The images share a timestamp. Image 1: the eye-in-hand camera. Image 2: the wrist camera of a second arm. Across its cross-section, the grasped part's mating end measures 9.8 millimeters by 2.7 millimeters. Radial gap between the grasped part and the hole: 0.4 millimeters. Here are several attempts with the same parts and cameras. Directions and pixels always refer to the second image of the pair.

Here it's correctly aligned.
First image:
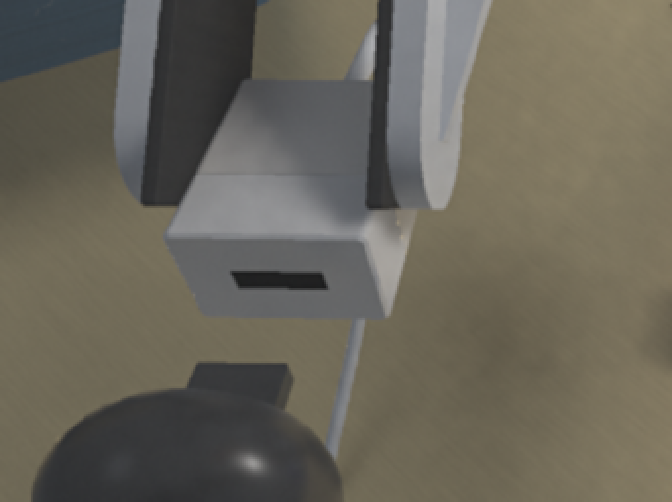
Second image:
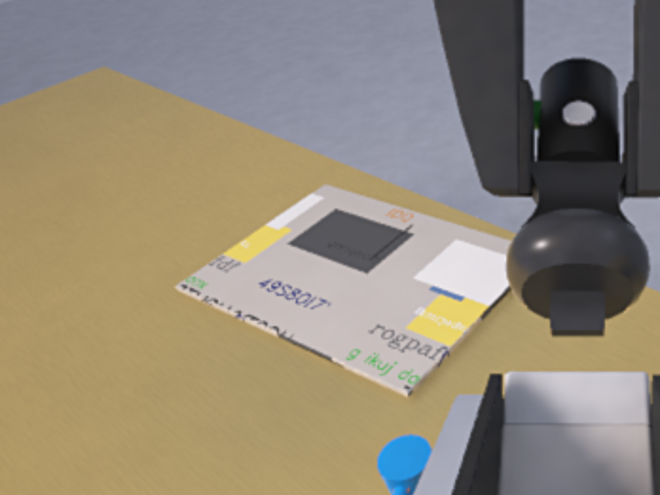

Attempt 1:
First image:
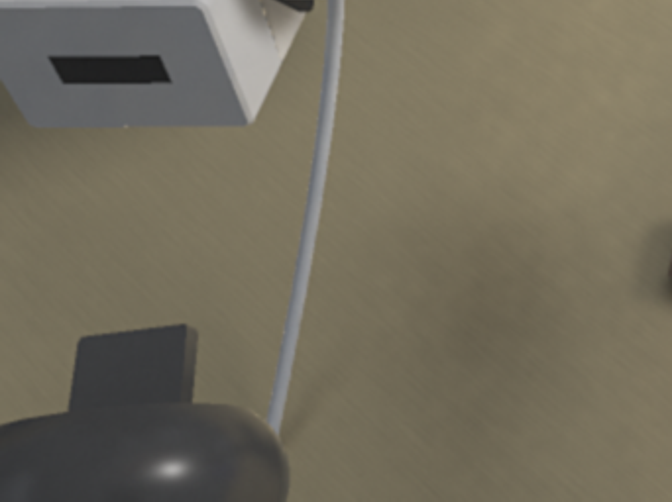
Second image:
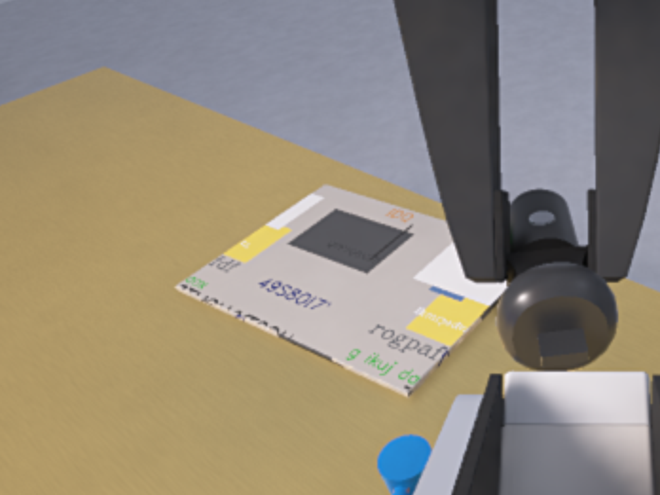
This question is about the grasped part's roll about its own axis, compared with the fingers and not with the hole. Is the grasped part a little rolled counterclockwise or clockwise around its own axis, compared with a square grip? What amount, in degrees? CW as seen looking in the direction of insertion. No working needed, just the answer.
2° clockwise
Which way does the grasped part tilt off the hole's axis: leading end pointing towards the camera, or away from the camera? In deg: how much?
23° towards
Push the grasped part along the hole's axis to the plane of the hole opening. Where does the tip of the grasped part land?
[563, 431]
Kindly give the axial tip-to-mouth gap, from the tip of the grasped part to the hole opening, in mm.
15.5

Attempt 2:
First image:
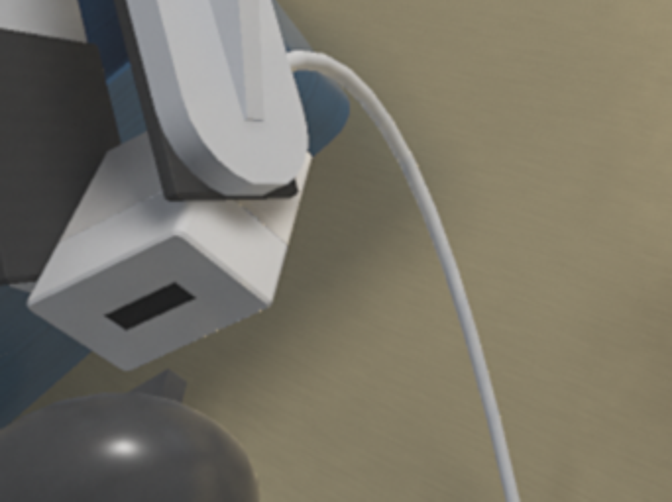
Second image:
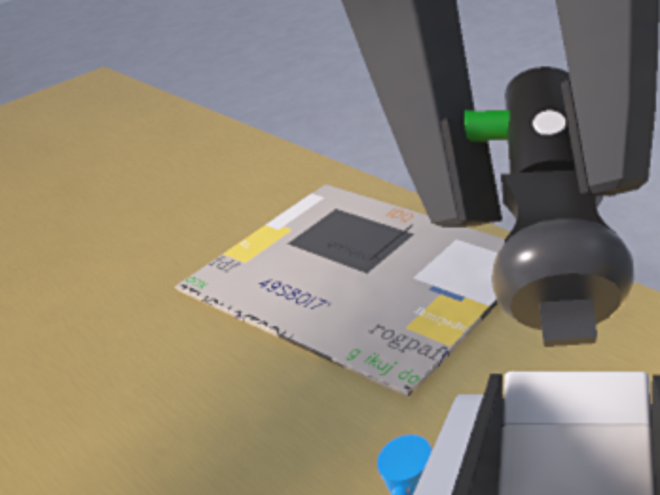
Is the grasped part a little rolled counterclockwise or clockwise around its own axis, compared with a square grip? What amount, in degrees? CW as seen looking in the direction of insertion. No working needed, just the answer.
30° counterclockwise
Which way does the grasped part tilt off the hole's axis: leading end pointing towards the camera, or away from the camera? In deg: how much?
1° away
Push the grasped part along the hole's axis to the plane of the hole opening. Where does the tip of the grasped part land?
[569, 396]
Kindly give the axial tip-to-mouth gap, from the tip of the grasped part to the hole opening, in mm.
10.6

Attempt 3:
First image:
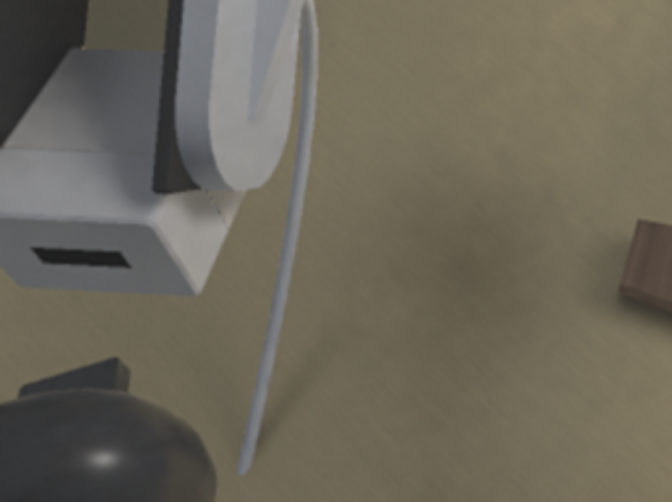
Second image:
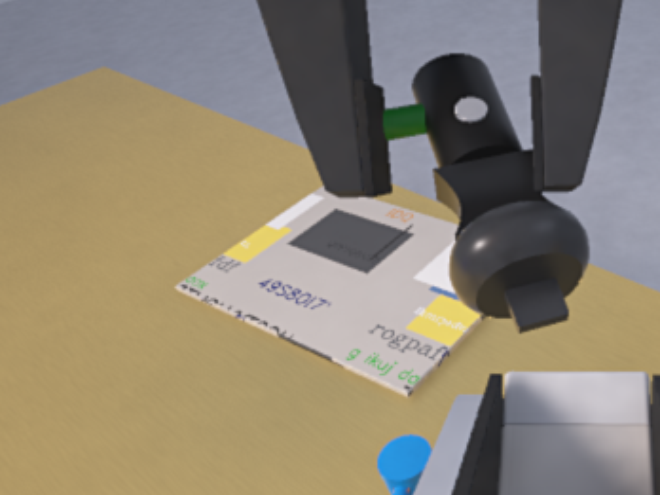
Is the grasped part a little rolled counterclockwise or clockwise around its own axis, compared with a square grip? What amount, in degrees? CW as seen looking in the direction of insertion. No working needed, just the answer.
5° counterclockwise
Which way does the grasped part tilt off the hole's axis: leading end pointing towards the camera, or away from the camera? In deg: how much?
2° away
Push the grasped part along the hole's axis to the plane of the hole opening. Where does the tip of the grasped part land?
[541, 392]
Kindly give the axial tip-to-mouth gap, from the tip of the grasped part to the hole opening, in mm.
13.4

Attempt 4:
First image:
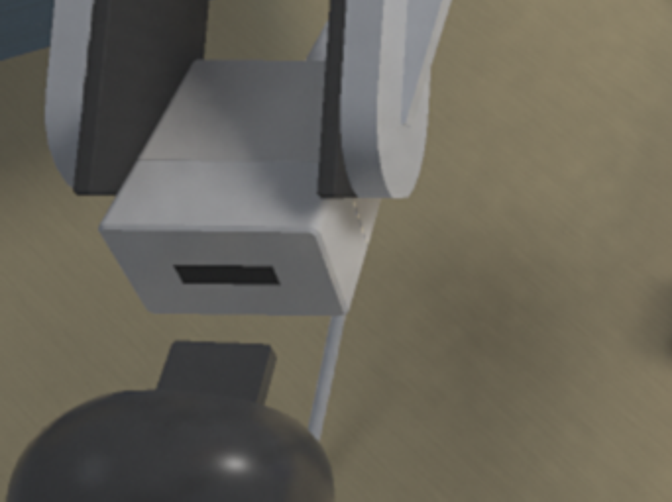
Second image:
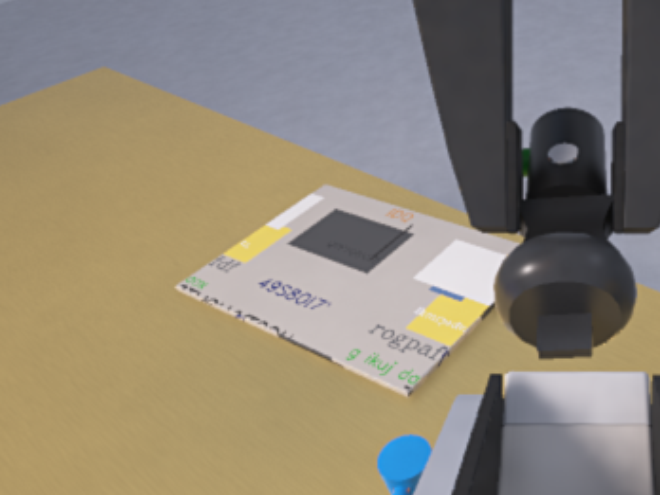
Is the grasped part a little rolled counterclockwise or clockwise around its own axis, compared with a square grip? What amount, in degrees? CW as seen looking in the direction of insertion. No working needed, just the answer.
5° clockwise
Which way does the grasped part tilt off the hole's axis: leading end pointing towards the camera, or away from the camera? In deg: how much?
9° towards
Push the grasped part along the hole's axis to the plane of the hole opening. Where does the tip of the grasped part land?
[564, 394]
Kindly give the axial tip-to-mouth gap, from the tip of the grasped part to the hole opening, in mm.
7.6

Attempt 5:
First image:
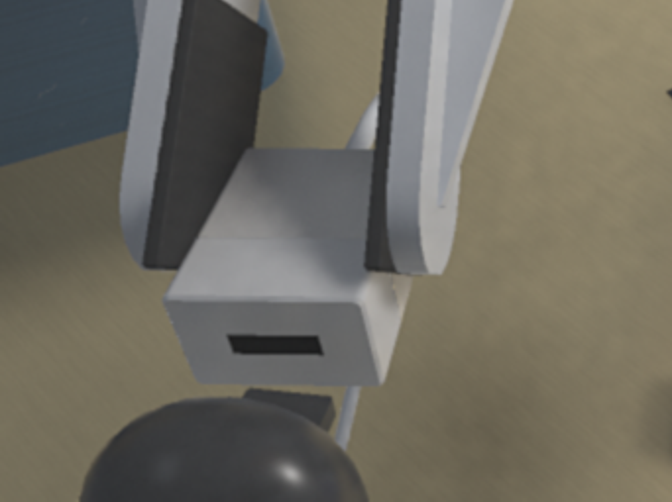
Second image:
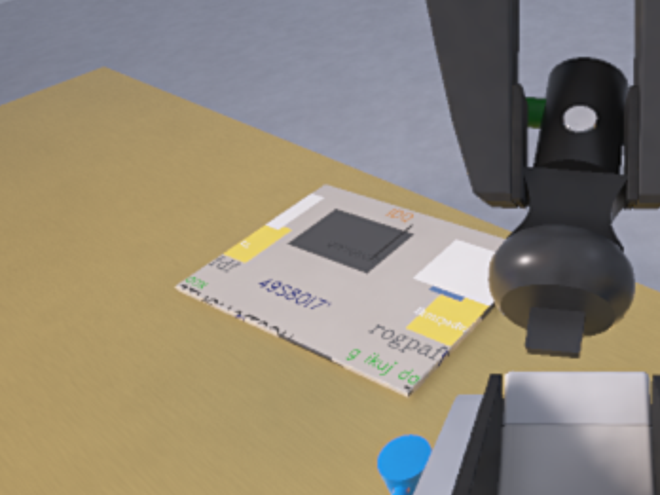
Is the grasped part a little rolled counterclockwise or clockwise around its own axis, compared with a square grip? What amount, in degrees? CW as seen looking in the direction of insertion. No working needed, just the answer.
0°
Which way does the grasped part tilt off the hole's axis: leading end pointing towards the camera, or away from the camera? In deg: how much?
4° away
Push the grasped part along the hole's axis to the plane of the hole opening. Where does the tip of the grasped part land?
[551, 390]
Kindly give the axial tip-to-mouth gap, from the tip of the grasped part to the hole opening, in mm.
7.1
